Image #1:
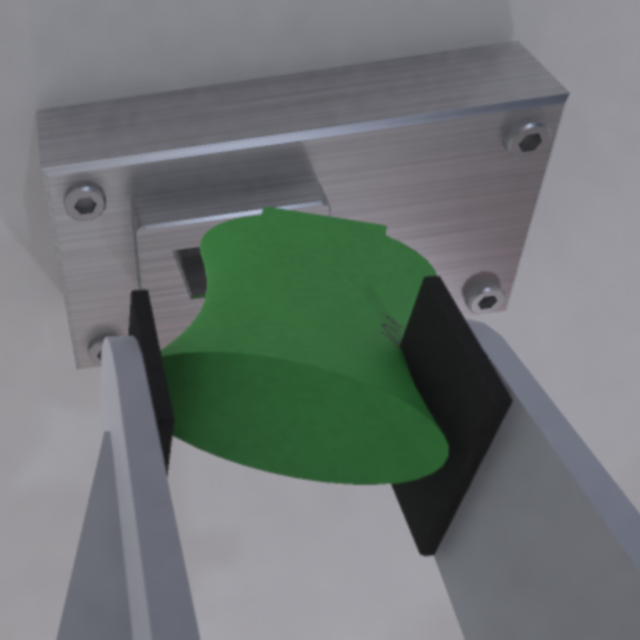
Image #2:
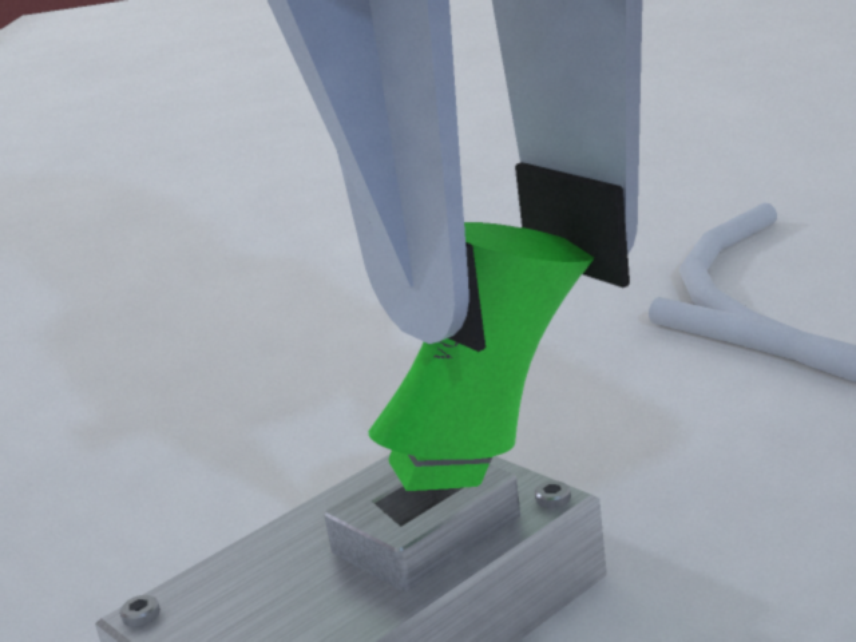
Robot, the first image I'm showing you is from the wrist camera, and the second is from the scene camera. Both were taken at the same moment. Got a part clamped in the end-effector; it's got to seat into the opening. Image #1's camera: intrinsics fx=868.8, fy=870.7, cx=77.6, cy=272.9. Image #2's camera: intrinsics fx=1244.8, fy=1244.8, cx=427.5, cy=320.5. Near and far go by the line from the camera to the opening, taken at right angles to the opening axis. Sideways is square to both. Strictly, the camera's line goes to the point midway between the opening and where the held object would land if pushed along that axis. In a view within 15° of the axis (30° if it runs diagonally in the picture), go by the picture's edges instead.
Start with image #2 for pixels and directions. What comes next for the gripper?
Swing the part's back end 27° to the left, pivoting on its tip. Twist it 7° anticlockwise, as seen from its back end. Shift the part 1.8 mm to the left and 15.5 mm away from the viewer. Then guide it straight in.
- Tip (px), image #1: (319, 242)
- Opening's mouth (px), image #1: (234, 268)
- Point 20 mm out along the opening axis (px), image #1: (267, 371)
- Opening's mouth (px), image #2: (420, 492)
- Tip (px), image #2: (429, 475)
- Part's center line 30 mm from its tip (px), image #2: (500, 296)
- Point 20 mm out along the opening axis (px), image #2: (402, 384)
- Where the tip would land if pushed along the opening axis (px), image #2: (439, 542)
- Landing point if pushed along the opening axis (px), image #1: (294, 185)
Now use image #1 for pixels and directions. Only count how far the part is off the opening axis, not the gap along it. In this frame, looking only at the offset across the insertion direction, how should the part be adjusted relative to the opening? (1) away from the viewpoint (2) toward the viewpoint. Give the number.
1
